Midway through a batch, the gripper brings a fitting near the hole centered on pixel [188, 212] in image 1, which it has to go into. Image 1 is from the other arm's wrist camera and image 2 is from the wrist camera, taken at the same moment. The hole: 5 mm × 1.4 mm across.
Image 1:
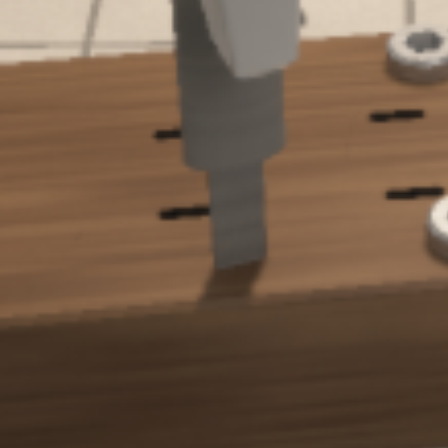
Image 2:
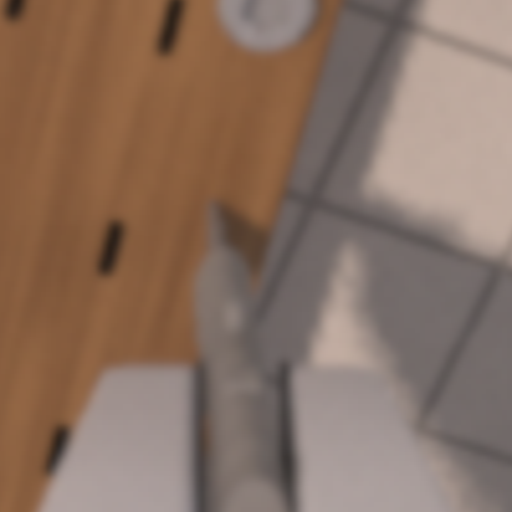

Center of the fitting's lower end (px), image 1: [240, 260]
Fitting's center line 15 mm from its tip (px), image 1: [232, 109]
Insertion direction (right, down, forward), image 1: [0.02, 0.79, 0.61]
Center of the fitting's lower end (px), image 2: [213, 225]
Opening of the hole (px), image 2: [111, 248]
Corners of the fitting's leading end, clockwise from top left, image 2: [208, 199], [219, 199], [219, 250], [208, 250]
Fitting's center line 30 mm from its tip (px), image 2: [243, 446]
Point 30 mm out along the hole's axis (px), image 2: [102, 474]
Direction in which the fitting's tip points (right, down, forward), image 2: [-0.06, -0.45, 0.89]
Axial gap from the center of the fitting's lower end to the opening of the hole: 0.0002 m
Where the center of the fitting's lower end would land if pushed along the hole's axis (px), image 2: [213, 224]
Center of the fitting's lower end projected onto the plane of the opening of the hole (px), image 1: [240, 262]
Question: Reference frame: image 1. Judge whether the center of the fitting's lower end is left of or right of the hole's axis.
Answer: Right
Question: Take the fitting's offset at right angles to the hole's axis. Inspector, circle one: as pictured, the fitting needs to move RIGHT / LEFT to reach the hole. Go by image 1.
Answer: Left
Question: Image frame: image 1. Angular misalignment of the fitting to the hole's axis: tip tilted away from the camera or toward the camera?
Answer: Away
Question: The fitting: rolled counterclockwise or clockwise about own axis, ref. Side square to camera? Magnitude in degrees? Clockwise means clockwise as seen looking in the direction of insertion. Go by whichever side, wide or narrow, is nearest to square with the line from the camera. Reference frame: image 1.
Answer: Unclear from this view: somewhere between 6 degrees clockwise and 24 degrees counterclockwise. I'd look again from closer, or from another side.
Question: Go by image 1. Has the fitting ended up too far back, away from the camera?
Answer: No
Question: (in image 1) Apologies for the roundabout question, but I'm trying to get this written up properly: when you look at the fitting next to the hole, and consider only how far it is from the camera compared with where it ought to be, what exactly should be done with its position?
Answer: Move it farther from the camera
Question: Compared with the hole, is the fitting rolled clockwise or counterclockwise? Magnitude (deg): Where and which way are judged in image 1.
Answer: Counterclockwise, 14 degrees
